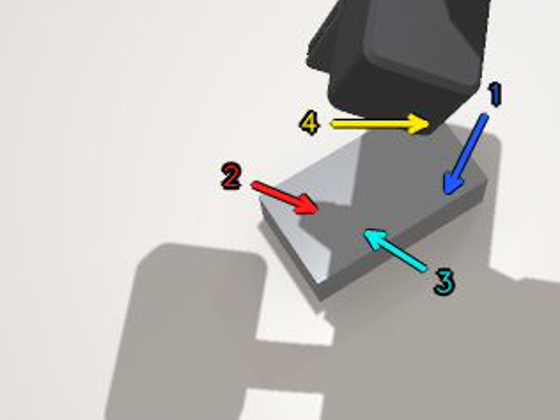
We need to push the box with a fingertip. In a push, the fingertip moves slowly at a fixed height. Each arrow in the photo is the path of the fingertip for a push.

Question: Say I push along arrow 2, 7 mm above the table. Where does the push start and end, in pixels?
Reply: From (254, 184) to (313, 208)

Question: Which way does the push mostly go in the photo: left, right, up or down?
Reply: right

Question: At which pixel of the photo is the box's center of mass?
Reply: (373, 198)

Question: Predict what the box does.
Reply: It slides, and turns counterclockwise by about 20° (seen from above).
